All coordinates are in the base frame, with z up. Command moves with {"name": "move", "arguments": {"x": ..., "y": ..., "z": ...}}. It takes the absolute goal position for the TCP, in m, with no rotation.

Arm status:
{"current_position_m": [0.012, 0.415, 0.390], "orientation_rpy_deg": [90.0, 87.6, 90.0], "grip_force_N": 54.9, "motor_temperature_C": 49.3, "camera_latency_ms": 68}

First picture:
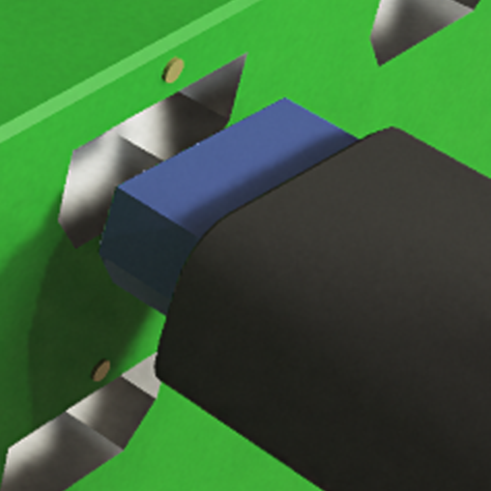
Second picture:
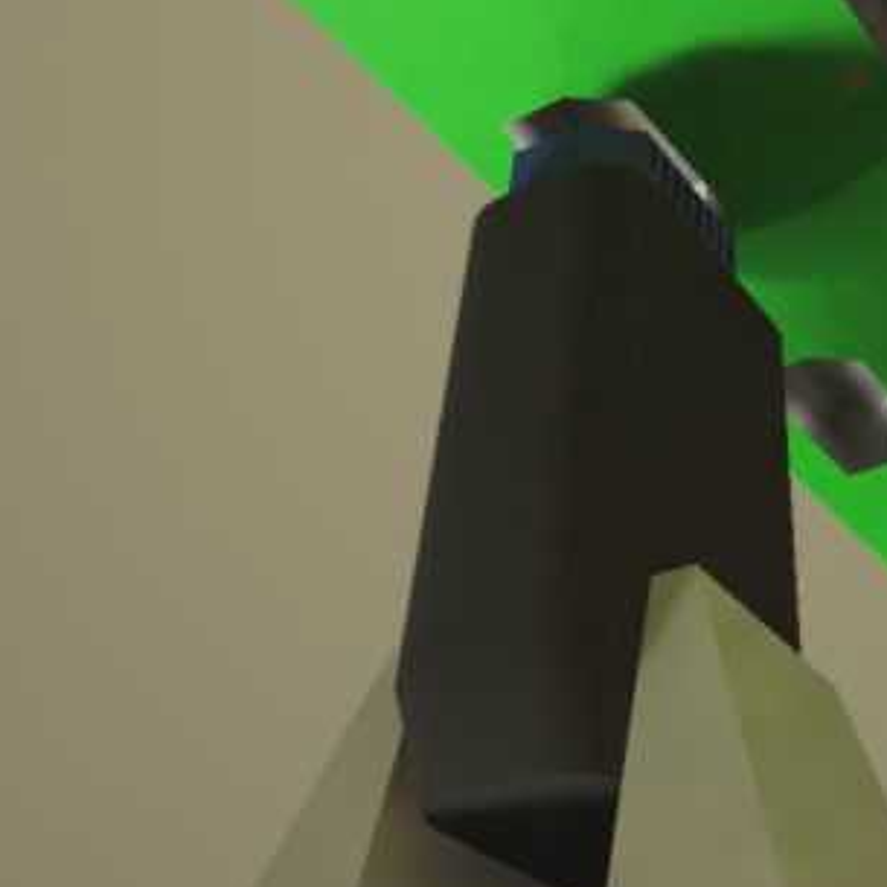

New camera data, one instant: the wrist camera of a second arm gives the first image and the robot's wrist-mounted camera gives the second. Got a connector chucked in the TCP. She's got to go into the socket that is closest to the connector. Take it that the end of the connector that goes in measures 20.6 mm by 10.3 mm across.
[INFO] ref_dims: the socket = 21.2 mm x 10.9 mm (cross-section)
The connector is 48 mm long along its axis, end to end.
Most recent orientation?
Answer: [90.0, 87.6, 90.0]
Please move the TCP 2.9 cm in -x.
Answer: {"name": "move", "arguments": {"x": -0.017, "y": 0.415, "z": 0.390}}
